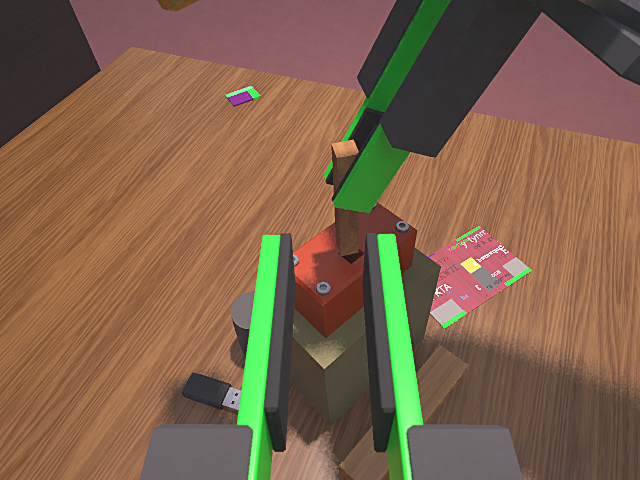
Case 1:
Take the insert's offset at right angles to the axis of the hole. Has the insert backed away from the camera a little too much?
No
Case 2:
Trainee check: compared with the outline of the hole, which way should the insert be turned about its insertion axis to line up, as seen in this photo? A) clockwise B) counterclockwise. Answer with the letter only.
B
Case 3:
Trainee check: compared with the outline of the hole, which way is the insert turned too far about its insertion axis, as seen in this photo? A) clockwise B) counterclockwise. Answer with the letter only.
A
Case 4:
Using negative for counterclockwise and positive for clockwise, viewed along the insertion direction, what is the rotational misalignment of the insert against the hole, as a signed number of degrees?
+29°
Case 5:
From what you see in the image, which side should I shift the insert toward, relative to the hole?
The right
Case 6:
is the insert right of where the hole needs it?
no
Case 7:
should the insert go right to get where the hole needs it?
yes
